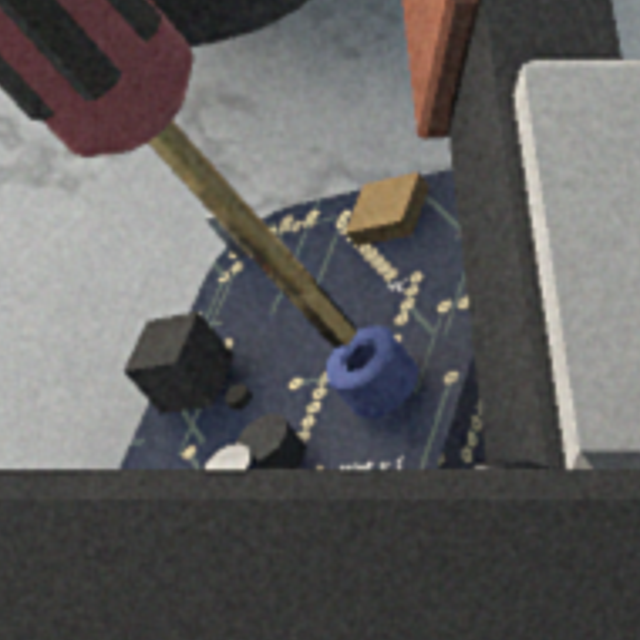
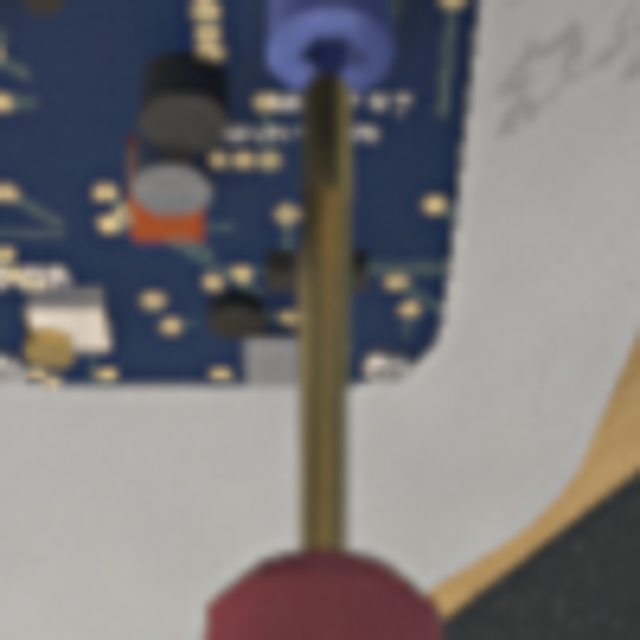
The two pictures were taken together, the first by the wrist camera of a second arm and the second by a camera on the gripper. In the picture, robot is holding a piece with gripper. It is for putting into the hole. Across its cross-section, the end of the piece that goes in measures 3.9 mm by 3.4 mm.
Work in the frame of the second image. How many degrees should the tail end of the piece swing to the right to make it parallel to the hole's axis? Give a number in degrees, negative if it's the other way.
0
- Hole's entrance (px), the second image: (330, 58)
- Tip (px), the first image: (345, 337)
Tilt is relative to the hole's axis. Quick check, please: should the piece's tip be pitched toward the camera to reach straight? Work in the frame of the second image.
No
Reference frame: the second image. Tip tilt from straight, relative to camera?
3° toward the camera.
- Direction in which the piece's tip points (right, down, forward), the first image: [0.60, 0.69, 0.41]
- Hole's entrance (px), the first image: (358, 355)
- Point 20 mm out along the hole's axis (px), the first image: (267, 242)
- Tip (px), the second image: (325, 84)
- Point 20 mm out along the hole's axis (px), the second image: (330, 286)
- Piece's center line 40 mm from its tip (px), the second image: (322, 572)
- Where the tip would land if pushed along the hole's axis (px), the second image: (325, 54)
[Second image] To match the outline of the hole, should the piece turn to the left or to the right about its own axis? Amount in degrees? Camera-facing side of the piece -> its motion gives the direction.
Unclear from this view: somewhere between 12° left and 18° right. A closer look or another angle would help.
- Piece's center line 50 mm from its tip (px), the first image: (93, 57)
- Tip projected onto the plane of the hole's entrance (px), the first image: (357, 352)
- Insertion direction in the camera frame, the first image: [0.57, 0.73, 0.37]
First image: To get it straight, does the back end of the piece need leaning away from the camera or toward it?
Away from the camera
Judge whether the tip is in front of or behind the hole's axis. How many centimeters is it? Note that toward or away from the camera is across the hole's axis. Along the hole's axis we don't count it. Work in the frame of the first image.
Behind, 0.1 cm
